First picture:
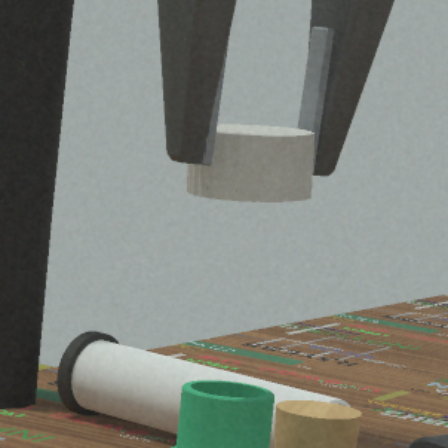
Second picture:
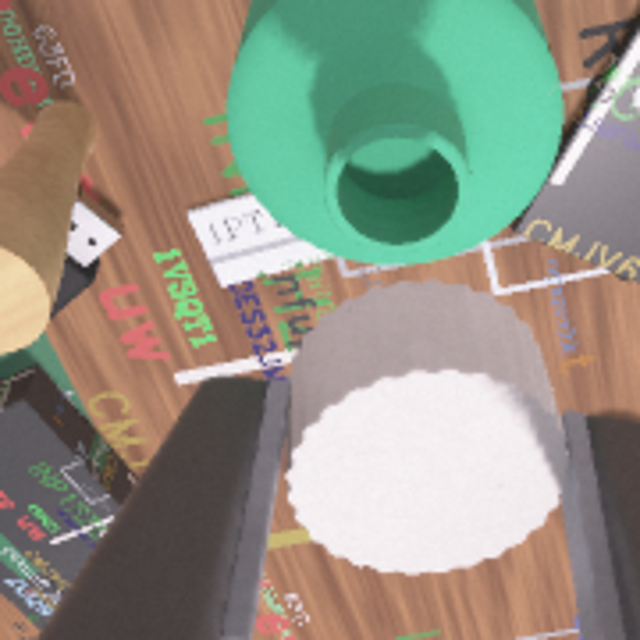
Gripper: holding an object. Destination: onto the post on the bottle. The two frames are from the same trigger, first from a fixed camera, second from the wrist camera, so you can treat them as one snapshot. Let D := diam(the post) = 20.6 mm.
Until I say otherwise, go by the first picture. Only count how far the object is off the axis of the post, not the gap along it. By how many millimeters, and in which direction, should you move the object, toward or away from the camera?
2.0 mm away from the camera
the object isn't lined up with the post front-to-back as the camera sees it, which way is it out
forward, toward the camera
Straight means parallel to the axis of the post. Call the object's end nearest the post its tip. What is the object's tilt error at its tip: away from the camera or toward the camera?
The tip is off by 2° away from the camera.
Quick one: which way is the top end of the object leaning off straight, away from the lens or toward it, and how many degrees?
Toward the lens, 2°
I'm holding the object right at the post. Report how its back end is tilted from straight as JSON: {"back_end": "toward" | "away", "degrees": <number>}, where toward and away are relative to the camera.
{"back_end": "toward", "degrees": 2}
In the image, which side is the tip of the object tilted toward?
Right
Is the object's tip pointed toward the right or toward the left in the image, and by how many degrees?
Toward the right, 3°
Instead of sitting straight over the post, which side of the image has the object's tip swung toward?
Right
